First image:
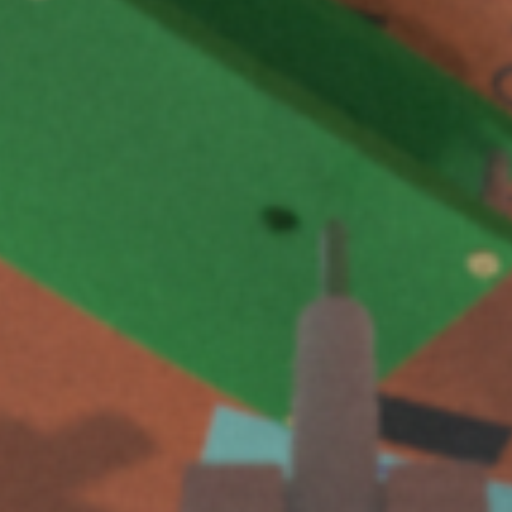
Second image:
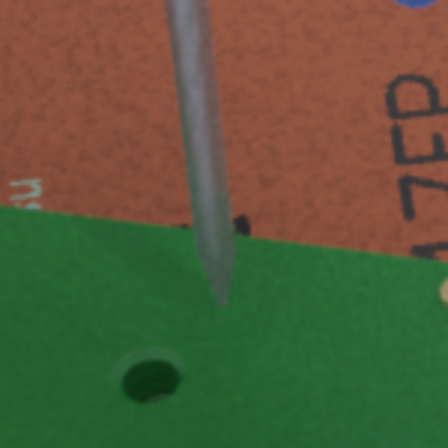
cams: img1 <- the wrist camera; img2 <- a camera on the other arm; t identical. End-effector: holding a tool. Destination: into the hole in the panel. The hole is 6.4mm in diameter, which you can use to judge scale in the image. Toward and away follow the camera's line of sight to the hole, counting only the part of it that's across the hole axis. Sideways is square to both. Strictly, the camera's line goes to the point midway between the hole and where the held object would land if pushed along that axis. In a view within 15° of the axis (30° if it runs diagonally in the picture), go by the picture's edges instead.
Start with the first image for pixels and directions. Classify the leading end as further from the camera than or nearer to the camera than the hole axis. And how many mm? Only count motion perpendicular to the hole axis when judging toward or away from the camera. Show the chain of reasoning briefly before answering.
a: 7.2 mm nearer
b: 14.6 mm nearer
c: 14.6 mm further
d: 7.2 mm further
The first image: leading end at [334, 216], hole at [278, 223]
The second image: leading end at [222, 305], hole at [148, 374]
Let g be the gap along the axis, d the offset away from the first image's camera, and s the offset to the right in the first image
s ≈ 8.7 mm
In the first image it looks -4.1 mm out along the axis: 0.7 g + 0.71 d - 0.02 s = -4.1
In the second image it looks 4.9 mm out along the axis: 0.69 g - 0.71 d - 0.16 s = 4.9
Solving: g = 1.7 mm, d = -7.2 mm
So: a
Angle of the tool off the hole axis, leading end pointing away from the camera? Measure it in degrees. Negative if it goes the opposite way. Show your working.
If it were straight, the tool would be seen about 44° from end-on
It's seen about 22° from end-on
Its back end leans 44 - 22 = 22° nearer to the camera, so its leading end points further from the camera
So: 22
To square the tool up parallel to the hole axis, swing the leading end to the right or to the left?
Right
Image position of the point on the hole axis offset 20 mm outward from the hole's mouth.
[251, 304]
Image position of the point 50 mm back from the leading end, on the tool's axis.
[334, 357]
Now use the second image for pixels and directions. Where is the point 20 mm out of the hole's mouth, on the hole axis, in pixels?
[101, 241]
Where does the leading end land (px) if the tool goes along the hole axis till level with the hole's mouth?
[226, 316]
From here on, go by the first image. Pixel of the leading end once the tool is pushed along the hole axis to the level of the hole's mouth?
[336, 209]
